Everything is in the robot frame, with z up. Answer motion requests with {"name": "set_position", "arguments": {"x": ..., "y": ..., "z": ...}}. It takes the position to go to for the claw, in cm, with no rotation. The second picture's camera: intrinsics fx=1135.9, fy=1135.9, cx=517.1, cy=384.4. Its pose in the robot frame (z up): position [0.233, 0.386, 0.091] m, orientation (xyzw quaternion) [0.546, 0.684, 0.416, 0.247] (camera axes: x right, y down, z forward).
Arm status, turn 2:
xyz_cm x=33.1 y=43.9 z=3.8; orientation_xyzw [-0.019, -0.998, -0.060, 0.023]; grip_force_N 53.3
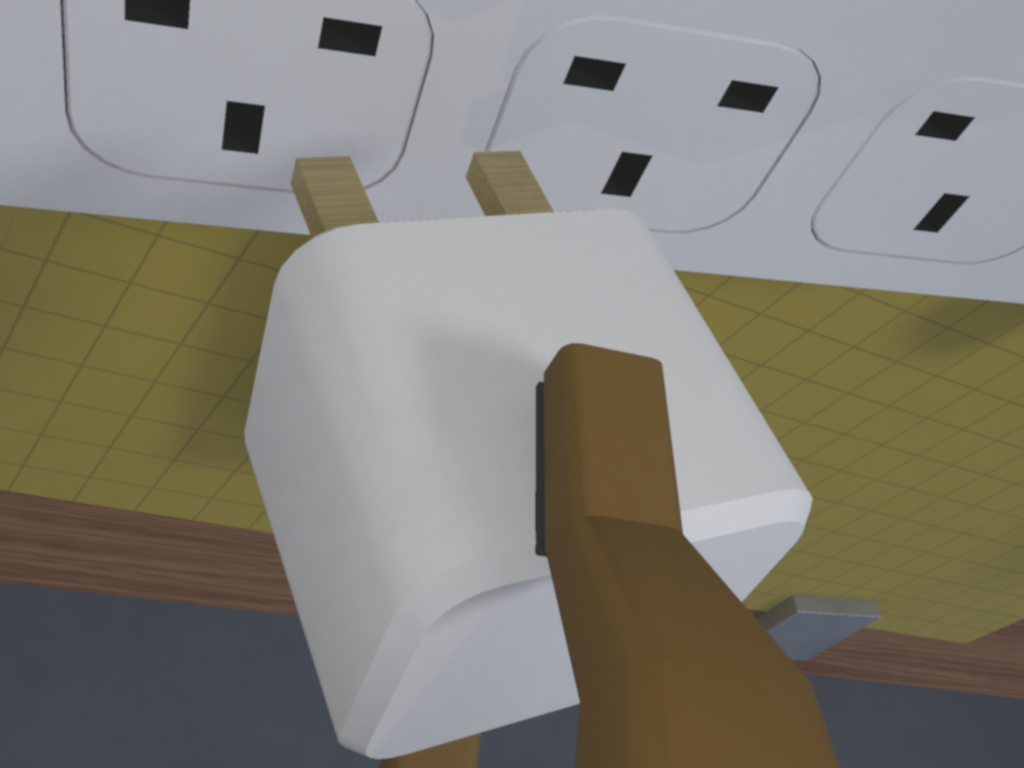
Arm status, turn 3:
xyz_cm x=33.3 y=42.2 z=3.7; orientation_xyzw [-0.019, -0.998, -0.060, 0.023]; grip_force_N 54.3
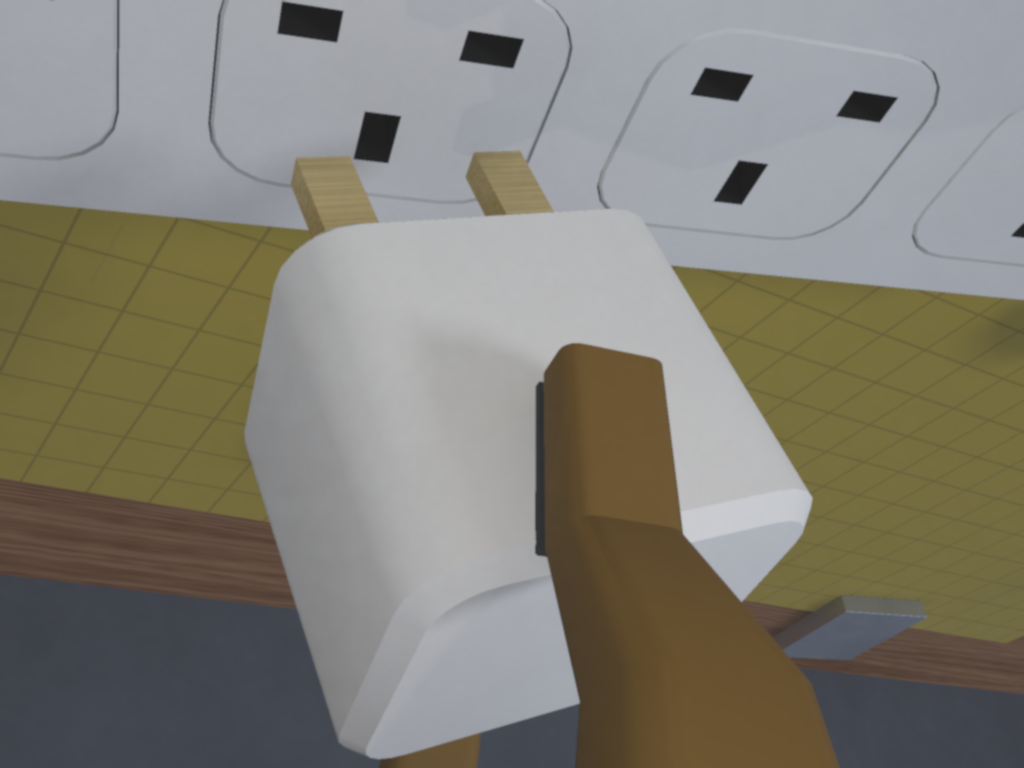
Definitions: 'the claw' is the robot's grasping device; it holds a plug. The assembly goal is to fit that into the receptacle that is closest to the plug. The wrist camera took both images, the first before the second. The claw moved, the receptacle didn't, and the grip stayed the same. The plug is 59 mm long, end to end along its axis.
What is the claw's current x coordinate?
33.3 cm
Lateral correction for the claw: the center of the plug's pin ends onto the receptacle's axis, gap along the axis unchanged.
{"name": "set_position", "arguments": {"x": 32.6, "y": 42.1, "z": 3.7}}
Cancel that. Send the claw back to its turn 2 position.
{"name": "set_position", "arguments": {"x": 33.1, "y": 43.9, "z": 3.8}}
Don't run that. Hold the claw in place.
{"name": "set_position", "arguments": {"x": 33.3, "y": 42.2, "z": 3.7}}
